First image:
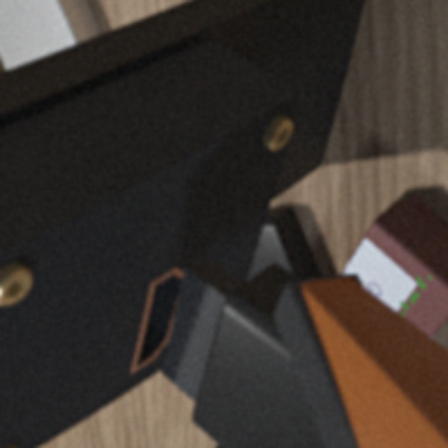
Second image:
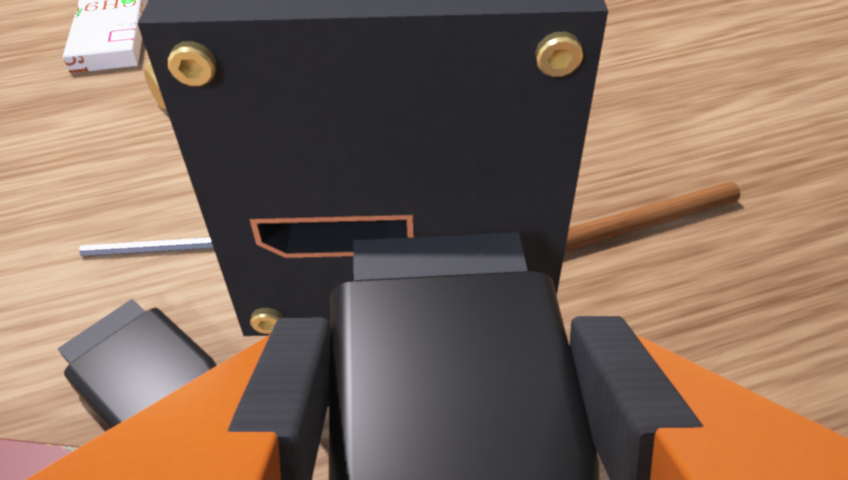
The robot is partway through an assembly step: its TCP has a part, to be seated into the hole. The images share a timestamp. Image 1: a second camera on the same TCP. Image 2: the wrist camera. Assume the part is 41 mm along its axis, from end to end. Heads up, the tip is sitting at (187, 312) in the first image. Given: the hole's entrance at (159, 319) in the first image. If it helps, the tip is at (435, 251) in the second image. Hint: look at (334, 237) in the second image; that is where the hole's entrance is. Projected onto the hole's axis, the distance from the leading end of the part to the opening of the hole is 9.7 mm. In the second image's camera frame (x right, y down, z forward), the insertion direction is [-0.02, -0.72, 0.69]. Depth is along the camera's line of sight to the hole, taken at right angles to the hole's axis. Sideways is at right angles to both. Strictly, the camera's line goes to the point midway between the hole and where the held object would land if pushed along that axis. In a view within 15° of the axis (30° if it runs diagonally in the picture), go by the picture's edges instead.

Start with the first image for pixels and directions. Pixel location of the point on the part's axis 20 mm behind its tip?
(287, 389)
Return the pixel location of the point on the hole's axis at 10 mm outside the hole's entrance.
(198, 355)
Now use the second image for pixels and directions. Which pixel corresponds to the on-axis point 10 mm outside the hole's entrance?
(329, 284)
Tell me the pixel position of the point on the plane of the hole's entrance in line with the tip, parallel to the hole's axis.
(433, 205)
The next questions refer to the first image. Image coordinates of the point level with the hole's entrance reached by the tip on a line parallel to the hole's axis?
(145, 275)
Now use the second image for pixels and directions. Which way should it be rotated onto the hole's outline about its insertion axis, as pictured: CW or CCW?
CCW
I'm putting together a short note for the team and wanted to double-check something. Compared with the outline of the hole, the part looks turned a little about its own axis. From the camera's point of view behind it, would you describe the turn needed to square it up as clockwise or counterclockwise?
Counterclockwise
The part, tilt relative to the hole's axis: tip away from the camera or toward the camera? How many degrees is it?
toward, 1°
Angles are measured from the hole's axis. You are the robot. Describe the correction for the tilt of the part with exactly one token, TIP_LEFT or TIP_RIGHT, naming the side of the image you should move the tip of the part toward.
TIP_RIGHT
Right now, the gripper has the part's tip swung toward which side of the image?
Left
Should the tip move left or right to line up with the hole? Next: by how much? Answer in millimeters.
left, 15.5 mm
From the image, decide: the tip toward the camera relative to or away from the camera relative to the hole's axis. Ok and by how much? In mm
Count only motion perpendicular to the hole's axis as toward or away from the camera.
toward, 7.8 mm
